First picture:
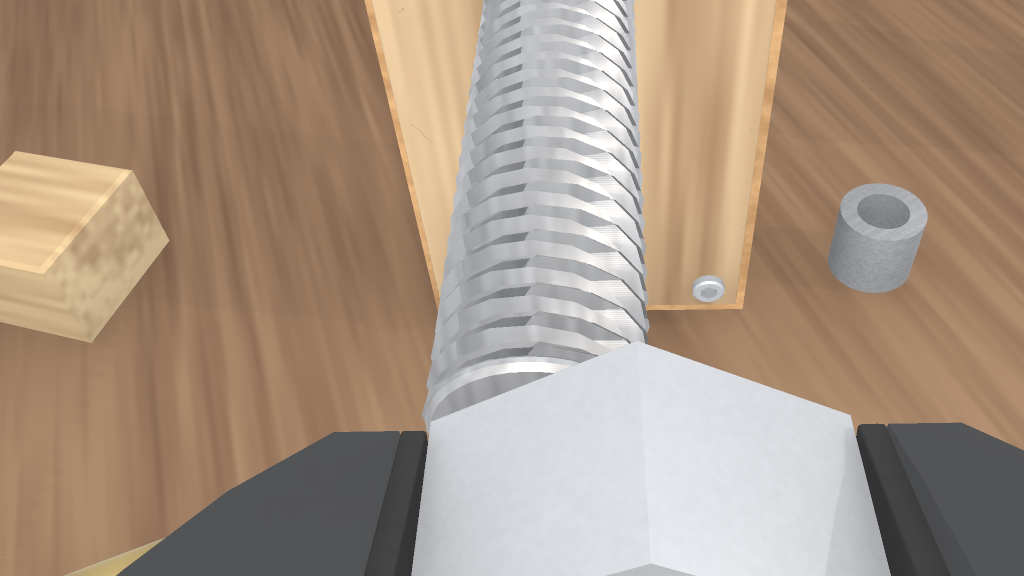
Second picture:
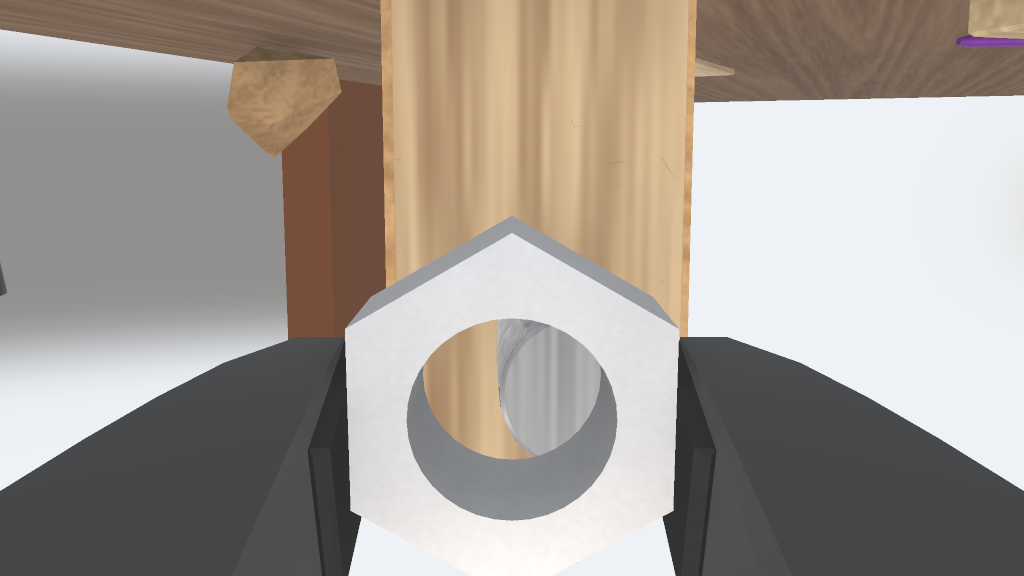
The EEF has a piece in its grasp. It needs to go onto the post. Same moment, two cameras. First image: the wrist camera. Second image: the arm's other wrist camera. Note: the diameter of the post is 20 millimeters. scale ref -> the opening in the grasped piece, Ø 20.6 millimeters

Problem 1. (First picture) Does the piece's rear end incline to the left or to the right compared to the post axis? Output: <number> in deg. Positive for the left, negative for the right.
-1

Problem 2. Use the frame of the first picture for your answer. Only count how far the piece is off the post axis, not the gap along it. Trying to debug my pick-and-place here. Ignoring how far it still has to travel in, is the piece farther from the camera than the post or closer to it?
Farther

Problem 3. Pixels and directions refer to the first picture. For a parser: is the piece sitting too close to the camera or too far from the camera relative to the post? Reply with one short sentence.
It is too far from the camera.

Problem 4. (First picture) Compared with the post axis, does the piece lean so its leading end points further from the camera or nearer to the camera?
further

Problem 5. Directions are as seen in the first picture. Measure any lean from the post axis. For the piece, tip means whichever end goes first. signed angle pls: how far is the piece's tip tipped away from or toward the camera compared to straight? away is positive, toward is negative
+2°

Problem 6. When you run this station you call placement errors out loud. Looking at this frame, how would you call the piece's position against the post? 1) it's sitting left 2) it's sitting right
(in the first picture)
2

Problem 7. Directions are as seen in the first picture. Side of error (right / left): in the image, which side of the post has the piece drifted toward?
Right
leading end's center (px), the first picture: [635, 479]
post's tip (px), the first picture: [537, 435]
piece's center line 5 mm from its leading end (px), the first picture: [638, 533]
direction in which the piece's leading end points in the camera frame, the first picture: [0.04, -0.73, 0.69]
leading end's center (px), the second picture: [511, 374]
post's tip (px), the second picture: [580, 394]
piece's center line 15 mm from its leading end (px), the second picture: [511, 415]
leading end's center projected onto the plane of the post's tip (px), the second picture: [511, 370]
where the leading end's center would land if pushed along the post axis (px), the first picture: [634, 454]
